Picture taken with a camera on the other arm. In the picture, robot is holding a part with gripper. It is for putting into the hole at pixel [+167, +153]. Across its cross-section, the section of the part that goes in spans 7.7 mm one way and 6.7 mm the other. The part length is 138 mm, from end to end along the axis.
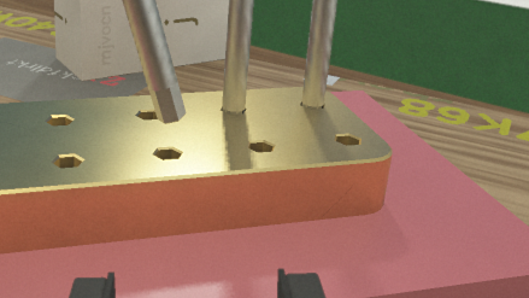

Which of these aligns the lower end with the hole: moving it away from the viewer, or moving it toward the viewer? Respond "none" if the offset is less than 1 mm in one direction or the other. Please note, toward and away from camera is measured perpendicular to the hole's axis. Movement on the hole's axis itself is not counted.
away
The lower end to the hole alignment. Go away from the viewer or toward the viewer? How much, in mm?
away, 14 mm
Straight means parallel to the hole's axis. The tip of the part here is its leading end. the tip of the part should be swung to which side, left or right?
left
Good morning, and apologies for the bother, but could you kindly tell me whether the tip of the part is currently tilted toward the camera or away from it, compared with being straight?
Away
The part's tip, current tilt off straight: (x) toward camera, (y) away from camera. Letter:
y
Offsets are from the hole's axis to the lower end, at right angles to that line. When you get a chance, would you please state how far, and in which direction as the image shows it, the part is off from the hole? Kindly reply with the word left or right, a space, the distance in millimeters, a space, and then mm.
right 1 mm
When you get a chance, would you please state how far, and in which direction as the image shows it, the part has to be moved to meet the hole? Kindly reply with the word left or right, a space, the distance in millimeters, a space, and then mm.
left 1 mm
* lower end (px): (172, 117)
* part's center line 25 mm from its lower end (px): (147, 29)
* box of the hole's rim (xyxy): [154, 147, 180, 159]
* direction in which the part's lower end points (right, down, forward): [0.23, 0.86, 0.45]
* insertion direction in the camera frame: [-0.05, 0.91, 0.40]
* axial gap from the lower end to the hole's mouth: 18 mm
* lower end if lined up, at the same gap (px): (169, 96)
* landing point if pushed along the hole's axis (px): (170, 177)
